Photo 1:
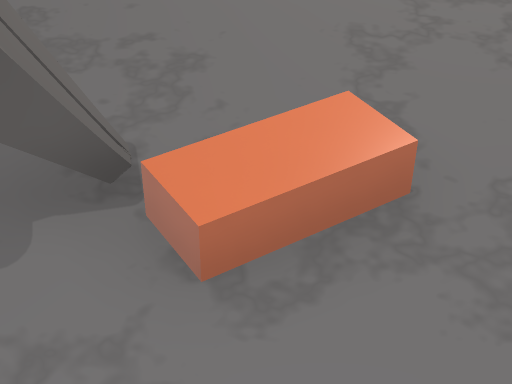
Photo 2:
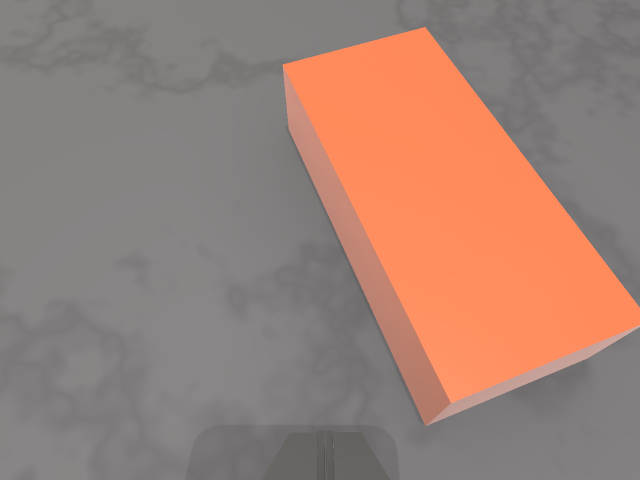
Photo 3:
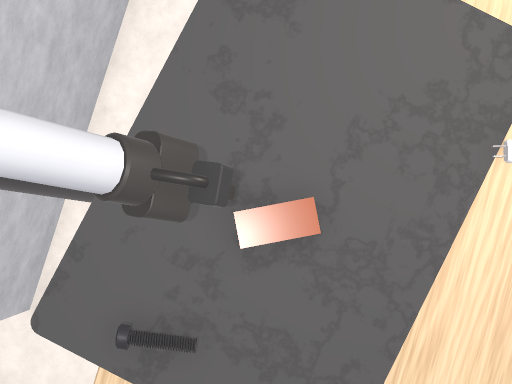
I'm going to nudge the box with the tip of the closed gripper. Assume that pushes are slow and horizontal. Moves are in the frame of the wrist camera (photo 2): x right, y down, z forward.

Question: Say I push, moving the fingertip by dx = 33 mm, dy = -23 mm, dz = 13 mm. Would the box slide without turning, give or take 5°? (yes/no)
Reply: no
